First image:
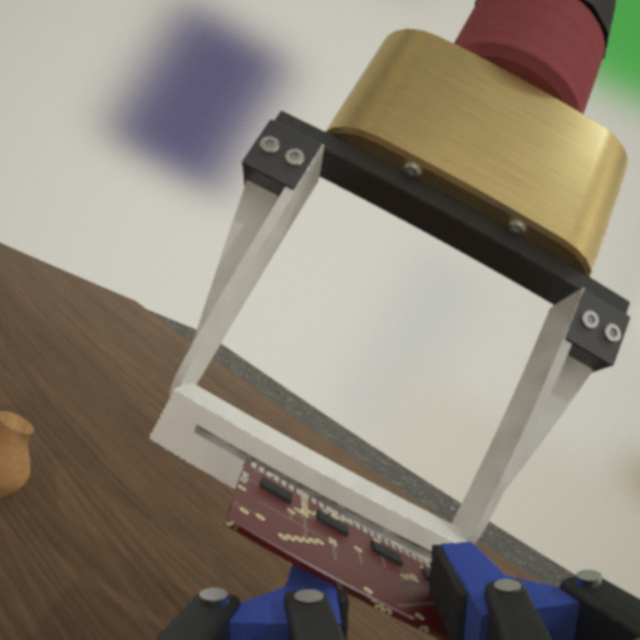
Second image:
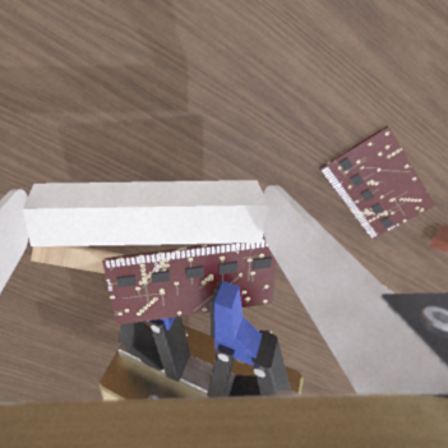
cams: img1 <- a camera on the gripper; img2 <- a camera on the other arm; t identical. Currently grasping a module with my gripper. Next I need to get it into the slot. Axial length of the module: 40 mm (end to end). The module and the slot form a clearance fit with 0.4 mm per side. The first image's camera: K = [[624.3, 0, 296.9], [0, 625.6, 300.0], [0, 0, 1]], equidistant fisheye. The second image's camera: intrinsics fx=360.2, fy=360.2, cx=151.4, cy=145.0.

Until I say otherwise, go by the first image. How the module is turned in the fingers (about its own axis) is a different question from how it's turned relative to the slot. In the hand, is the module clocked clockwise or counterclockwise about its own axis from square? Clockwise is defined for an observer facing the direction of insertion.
Clockwise
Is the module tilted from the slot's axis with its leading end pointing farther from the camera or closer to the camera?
Closer
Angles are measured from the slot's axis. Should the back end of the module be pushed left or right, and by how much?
Left, 5°
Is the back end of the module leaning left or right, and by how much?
Right, 5°
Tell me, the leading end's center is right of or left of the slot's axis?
Right
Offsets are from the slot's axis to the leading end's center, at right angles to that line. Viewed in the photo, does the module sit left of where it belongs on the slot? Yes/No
No
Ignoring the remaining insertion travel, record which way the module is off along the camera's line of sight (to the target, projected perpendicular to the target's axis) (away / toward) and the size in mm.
Away, 6.9 mm
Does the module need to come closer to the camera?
Yes.
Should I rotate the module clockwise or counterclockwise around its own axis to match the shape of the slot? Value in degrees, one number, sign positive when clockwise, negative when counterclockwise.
-3
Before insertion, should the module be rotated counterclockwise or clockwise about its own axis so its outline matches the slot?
Counterclockwise
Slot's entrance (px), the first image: (319, 498)
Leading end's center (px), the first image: (373, 535)
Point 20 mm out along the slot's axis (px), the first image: (314, 522)
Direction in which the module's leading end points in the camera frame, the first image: [0.00, 0.00, 1.00]
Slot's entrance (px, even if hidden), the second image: (152, 233)
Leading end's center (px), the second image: (190, 247)
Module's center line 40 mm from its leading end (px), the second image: (194, 312)
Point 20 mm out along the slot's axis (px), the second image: (152, 269)
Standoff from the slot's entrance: 7.9 mm
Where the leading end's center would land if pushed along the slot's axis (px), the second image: (191, 232)
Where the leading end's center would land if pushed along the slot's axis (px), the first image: (372, 525)
